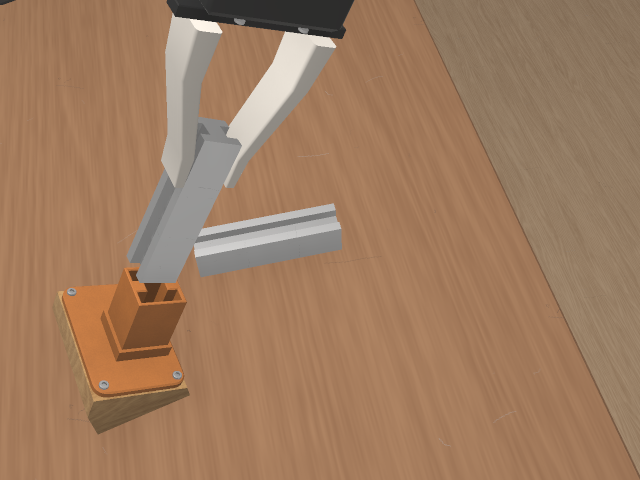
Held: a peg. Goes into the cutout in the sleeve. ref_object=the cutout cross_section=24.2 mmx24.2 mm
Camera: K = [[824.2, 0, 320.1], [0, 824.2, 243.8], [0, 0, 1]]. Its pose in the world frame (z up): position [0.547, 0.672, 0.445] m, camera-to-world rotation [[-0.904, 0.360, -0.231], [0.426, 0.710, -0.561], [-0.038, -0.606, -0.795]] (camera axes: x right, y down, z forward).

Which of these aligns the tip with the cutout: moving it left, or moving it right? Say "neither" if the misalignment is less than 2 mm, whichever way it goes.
right

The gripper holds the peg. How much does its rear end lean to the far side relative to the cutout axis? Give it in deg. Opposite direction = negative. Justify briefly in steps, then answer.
Tip at (150, 269)
50 mm back along its center line: (182, 200)
If it were straight, that would be at (176, 205)
The difference has a component of 6.7 px to the far side
At about 1.15 px/mm, that's 6.7 / 1.15 = 5.8 mm
Its rear end leans asin(5.8 / 50) = 7° that way, so its tip points to the near side
Answer: 7

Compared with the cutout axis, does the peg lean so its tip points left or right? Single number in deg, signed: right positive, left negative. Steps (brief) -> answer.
Tip at (150, 269)
50 mm back along its center line: (182, 200)
If it were straight, that would be at (176, 205)
The difference has a component of 4.1 px right
At about 1.9 px/mm, that's 4.1 / 1.9 = 2.2 mm
Its rear end leans asin(2.2 / 50) = 3° that way, so its tip points left
Answer: -3

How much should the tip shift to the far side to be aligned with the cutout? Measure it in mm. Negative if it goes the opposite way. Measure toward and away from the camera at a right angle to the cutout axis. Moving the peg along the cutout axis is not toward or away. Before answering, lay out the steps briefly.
Tip at (150, 269), cutout at (155, 284)
Gap along the axis ≈ 2.1 mm
Pushed straight in, it lands at (149, 271)
Its miss has a component of 9.7 px to the far side
Scale that way ≈ 1.22 px/mm
Offset = 9.7 / 1.22 = 8.0 mm
Answer: -8.0

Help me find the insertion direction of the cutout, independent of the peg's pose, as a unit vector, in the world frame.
[0.47, 0.00, -0.88]

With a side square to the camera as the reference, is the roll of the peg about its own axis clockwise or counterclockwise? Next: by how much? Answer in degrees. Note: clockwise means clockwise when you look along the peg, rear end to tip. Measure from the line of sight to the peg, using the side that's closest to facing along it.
36° counterclockwise

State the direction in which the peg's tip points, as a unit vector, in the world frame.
[0.56, 0.07, -0.83]

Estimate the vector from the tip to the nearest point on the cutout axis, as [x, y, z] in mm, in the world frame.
[-0.3, 9.7, -0.1]
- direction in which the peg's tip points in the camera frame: [-0.44, 0.75, 0.49]
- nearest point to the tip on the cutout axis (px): (156, 281)
